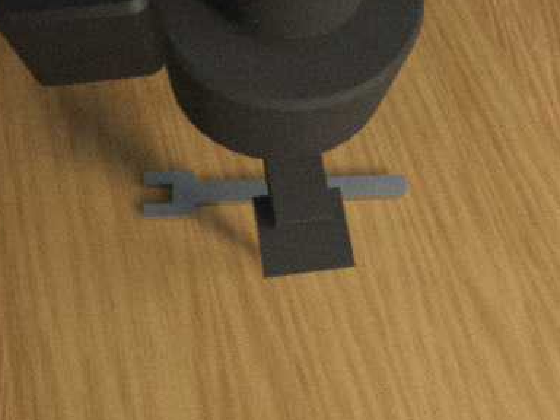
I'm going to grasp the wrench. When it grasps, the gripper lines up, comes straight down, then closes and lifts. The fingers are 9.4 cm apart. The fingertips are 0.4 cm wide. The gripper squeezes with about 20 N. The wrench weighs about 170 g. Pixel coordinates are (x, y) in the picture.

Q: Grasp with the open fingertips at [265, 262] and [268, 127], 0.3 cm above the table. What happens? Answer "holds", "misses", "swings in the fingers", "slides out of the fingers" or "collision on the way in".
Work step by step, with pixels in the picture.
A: Way in: clear.
The fingers overlap it by 0.5 cm from their tips.
Width at the pads: 1.3 cm
Once gripped, the pads press on it head-on.
Weight: about 170 g
Center of mass: [263, 192], 0.3 cm horizontally from the middle of where it's gripped
The pads can hold that.
Answer: holds
